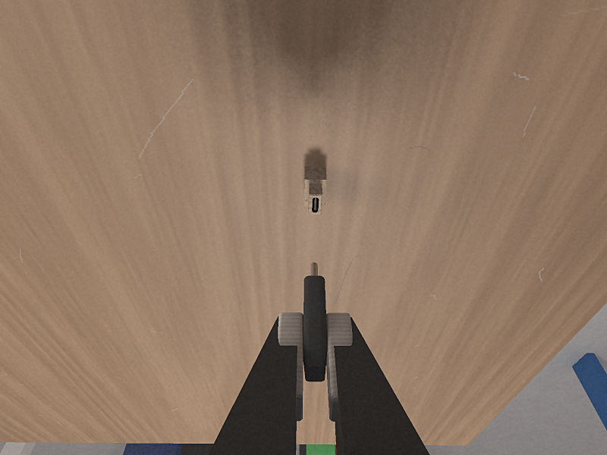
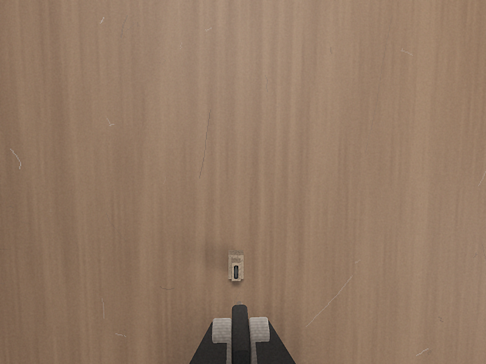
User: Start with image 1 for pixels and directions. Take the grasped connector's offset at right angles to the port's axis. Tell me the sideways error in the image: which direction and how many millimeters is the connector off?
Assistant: Left, 1.1 mm
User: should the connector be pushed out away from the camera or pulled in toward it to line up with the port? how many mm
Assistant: pushed out away from the camera, 2.4 mm
